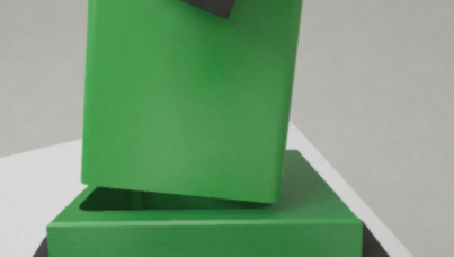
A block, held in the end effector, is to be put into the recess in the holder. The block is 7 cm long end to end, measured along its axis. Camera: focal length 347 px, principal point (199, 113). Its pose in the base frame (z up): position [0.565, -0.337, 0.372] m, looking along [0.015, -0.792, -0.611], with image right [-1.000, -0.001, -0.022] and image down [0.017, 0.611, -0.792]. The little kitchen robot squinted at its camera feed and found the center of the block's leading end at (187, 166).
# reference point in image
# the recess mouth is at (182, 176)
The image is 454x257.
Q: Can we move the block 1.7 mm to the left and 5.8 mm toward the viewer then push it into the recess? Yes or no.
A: No. That move goes the wrong way. Swing the block's tail end 7° to the left, pivoting on its leading end. Move the block 1.7 mm to the left and 5.8 mm away from the viewer. Then push it straight in.

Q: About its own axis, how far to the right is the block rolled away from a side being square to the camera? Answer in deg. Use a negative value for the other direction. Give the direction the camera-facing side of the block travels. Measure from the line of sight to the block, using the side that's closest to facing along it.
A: -4

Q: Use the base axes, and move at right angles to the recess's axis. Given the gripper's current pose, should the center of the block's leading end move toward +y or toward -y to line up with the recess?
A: -y

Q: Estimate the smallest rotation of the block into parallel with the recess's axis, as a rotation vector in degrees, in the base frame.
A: [-2, 6, 3]

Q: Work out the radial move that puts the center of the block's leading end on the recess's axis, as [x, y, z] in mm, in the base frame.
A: [2.1, -5.0, -2.8]

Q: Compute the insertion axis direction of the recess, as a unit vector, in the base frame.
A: [-0.02, 0.49, -0.87]

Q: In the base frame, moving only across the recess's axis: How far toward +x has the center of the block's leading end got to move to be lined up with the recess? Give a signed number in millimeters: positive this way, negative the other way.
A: 2.1
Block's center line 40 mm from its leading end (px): (197, 36)
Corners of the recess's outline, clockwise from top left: (125, 156), (253, 153), (274, 208), (73, 211)
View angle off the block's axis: 74°
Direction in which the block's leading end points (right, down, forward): [-0.08, 0.99, 0.12]
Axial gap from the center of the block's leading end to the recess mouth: 5.2 mm
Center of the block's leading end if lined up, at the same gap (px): (181, 161)
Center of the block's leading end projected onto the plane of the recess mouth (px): (187, 182)
